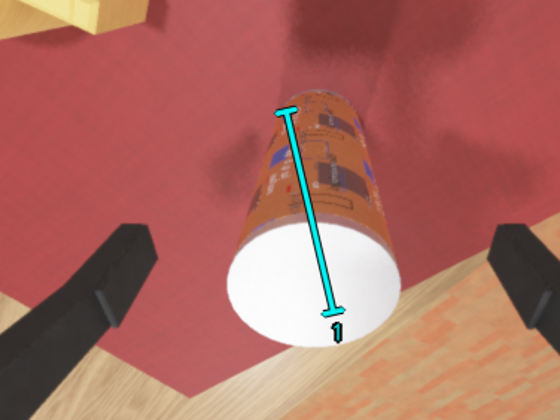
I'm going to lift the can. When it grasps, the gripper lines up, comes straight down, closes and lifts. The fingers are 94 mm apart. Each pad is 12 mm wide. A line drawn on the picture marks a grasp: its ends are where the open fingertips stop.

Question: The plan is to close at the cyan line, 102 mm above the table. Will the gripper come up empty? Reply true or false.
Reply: false
